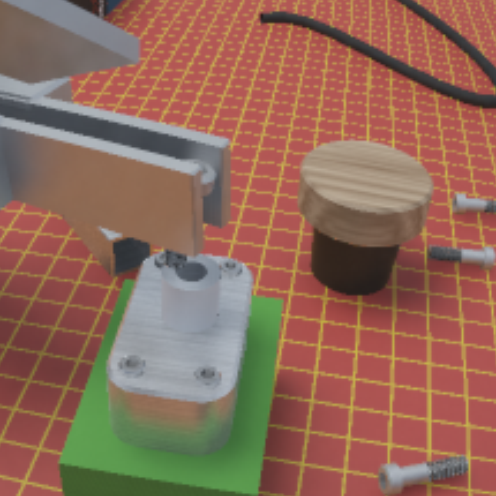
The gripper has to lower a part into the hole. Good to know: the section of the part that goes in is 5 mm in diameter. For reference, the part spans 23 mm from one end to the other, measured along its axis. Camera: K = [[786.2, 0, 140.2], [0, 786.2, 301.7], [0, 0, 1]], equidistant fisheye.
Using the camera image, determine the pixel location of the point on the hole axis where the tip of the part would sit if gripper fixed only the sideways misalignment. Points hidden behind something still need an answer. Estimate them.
(191, 268)
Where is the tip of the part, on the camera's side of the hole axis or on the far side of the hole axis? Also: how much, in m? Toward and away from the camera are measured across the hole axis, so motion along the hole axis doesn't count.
0.002 m to the far side
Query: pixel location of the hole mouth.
(191, 271)
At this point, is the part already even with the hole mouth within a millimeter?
yes
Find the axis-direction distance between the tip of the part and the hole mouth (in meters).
0.001
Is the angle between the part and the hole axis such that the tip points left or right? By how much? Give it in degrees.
Hard to tell from this view: probably between 30° left and 2° left. A closer look or another angle would help.
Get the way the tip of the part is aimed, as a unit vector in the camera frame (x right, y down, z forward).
[-0.16, 0.73, 0.67]
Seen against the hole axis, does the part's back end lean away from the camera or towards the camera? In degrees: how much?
Unclear from this view: somewhere between 24° towards and 4° away. A closer look or another angle would help.
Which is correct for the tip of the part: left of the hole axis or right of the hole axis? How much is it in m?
0.004 m left
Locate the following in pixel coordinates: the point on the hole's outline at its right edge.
(207, 271)
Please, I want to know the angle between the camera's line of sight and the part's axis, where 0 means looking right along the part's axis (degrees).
51
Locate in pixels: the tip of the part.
(173, 261)
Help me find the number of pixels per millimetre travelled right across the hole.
4.9
